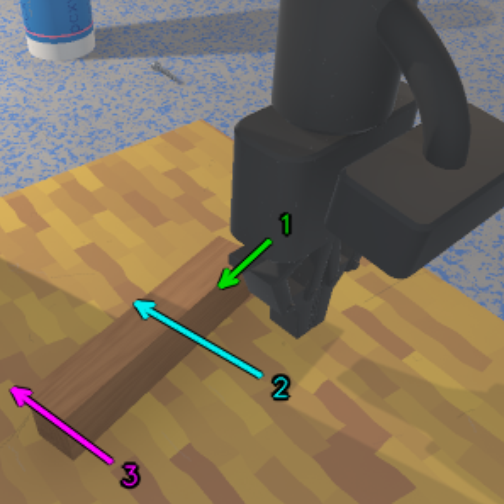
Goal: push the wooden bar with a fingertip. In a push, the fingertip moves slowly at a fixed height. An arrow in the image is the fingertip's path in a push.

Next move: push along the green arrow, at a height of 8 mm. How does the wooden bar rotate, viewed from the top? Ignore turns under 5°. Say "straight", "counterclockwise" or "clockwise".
straight
